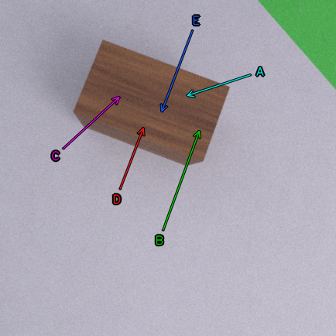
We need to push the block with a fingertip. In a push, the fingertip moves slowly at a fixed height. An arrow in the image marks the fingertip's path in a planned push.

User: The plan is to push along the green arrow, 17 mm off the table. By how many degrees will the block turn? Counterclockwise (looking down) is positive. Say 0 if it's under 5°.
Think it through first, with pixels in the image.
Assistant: The push goes from (163, 230) to (199, 131).
In the image, it goes mostly up.
The center of mass is at (148, 109).
The push's line passes right of the center of mass.
Pushing up, right of the center of mass, turns it counterclockwise.
Answer: 34
